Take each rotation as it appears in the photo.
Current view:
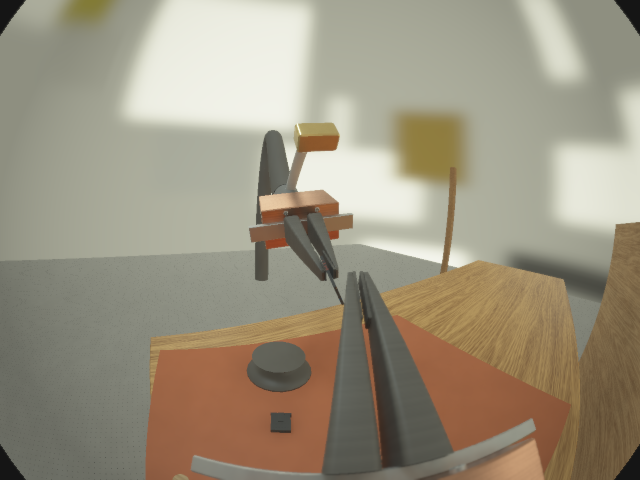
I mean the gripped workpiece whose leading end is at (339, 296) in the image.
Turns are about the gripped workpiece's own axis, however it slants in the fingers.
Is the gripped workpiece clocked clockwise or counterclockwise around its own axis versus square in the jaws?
Counterclockwise
